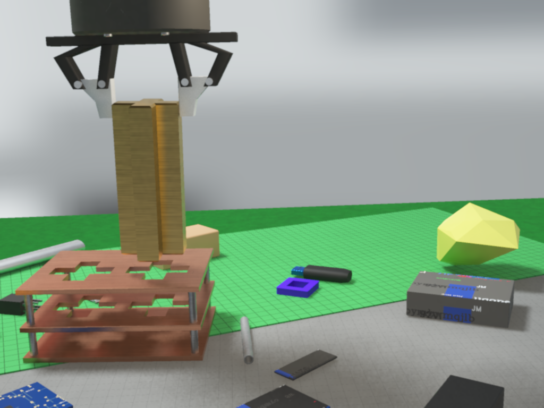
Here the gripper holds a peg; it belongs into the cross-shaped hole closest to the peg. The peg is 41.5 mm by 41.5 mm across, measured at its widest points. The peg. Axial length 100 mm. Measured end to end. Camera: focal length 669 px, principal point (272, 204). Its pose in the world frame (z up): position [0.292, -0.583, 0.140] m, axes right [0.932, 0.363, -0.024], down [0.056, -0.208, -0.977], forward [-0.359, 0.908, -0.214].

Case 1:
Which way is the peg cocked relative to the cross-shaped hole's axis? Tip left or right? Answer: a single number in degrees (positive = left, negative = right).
1

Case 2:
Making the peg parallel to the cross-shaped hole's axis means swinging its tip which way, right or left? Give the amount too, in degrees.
right, 1°

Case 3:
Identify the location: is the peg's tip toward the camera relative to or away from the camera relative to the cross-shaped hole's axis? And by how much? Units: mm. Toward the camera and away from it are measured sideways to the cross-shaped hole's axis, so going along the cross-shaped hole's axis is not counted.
Can't tell exactly from this view: somewhere between 10.0 mm toward and 0.0 mm. A closer look or another angle would help.

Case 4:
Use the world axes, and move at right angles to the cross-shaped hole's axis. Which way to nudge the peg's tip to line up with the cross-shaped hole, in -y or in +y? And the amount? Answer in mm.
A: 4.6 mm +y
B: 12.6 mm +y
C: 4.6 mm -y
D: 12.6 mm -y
A

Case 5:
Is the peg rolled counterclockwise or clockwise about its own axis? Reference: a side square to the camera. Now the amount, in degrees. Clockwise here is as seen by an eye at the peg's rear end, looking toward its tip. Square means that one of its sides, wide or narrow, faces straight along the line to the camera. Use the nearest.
clockwise, 12°

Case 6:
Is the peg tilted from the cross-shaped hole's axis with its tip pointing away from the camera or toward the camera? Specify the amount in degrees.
away, 3°

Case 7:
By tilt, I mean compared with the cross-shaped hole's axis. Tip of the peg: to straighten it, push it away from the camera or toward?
Toward

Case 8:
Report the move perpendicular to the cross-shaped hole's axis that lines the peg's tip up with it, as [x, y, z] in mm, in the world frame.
[-1.0, 4.6, 0.0]

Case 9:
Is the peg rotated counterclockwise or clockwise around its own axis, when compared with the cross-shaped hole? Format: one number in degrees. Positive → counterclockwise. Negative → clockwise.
0

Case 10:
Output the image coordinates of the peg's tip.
(154, 251)

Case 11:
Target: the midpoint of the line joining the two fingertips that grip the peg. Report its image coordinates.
(148, 116)

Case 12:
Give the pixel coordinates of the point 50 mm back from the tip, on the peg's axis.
(150, 179)

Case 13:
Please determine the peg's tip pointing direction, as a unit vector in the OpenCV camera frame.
[0.00, 0.96, 0.27]

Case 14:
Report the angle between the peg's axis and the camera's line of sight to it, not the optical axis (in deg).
71°

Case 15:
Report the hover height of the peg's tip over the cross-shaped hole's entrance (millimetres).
13.8 mm

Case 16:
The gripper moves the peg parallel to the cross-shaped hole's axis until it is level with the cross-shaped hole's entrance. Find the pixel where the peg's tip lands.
(155, 271)
